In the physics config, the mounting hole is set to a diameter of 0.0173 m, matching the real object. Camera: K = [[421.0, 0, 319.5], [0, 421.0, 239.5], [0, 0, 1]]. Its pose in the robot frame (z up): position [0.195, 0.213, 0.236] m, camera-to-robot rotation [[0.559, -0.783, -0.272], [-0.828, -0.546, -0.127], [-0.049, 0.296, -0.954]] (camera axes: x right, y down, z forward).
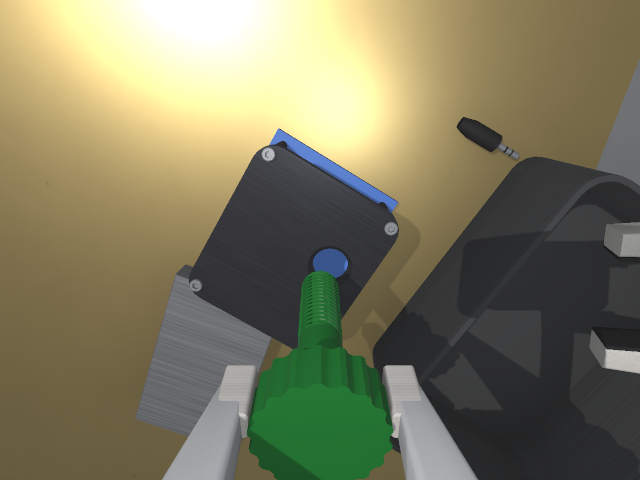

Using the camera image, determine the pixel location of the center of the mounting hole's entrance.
(330, 267)
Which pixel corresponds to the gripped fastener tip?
(320, 286)
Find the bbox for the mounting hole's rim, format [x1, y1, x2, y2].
[312, 250, 348, 283]
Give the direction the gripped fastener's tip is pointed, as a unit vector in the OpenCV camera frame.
[0.00, -0.41, 0.91]
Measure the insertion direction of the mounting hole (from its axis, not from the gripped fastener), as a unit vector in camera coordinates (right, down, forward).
[0.05, -0.30, 0.95]
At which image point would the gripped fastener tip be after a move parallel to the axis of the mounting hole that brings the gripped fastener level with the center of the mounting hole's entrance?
(322, 270)
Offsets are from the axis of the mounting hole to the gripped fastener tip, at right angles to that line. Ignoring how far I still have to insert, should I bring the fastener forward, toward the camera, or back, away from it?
I should bring it forward.
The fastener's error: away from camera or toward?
Away from the camera.
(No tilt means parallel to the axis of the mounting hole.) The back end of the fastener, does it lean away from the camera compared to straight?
Yes
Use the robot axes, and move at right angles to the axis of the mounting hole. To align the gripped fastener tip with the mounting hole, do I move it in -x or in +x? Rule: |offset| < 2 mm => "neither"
+x
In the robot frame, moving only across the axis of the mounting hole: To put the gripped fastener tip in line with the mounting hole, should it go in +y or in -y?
-y
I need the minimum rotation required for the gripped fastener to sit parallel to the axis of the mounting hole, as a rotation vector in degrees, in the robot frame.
[-6, 4, 0]
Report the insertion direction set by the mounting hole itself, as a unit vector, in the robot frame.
[0.00, 0.00, -1.00]
